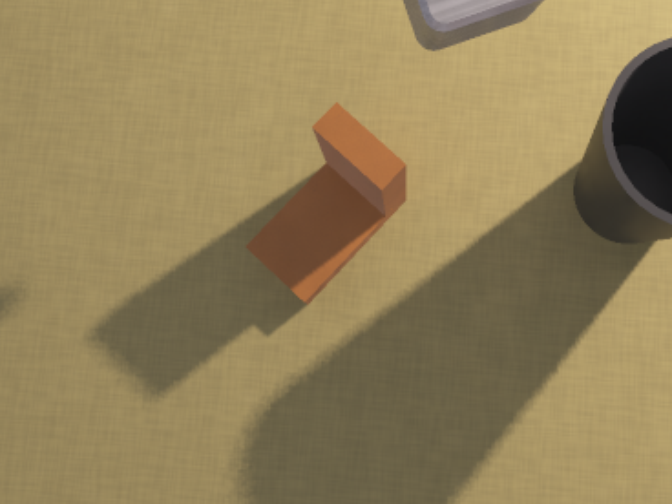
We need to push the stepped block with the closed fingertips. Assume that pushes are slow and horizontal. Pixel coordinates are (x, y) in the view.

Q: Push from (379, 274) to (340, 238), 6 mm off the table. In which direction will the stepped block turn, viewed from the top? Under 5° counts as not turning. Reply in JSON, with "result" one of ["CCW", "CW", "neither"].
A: {"result": "CW"}
